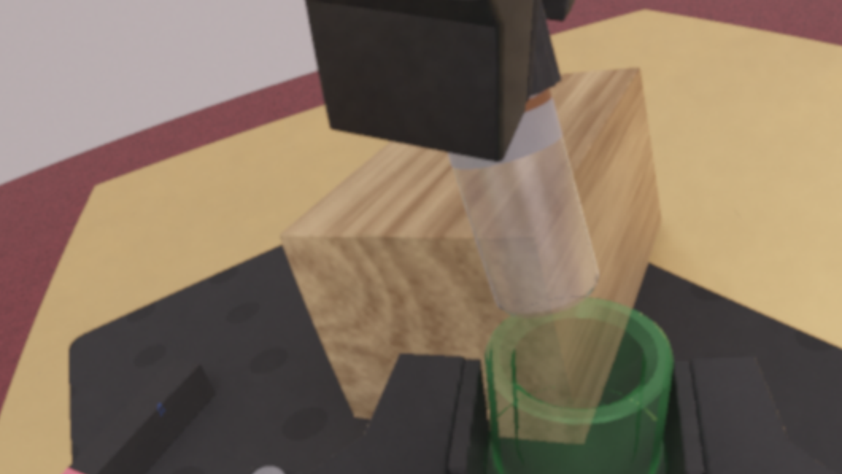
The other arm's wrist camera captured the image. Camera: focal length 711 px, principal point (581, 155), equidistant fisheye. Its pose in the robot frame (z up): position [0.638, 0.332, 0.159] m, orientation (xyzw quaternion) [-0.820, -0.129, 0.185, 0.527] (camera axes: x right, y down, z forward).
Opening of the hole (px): (579, 352)
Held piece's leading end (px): (548, 293)
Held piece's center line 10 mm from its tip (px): (527, 220)
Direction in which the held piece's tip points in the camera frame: [0.24, 0.93, 0.26]
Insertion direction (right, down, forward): [-0.02, 0.90, 0.45]
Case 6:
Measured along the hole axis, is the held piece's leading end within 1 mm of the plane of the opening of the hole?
No
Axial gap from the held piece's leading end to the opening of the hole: 7 mm
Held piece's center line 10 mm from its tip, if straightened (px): (548, 225)
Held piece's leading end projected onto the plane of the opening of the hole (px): (549, 334)
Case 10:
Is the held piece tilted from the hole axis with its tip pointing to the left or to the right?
Right
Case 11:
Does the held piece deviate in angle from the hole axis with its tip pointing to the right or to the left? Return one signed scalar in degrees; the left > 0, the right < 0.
-15
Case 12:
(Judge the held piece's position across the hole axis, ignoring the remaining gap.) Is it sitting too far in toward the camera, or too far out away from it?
Too far out away from it
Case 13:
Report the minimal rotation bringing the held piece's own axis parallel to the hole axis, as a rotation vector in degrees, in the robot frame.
[4, 19, -1]
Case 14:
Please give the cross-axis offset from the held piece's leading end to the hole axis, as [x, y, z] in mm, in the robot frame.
[4.8, -1.5, -1.0]
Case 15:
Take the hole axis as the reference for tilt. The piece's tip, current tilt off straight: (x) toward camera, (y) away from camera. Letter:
x
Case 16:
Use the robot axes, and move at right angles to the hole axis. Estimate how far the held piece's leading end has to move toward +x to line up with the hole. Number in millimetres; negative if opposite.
5
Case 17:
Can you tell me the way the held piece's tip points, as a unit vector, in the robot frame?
[0.12, -0.08, -0.99]
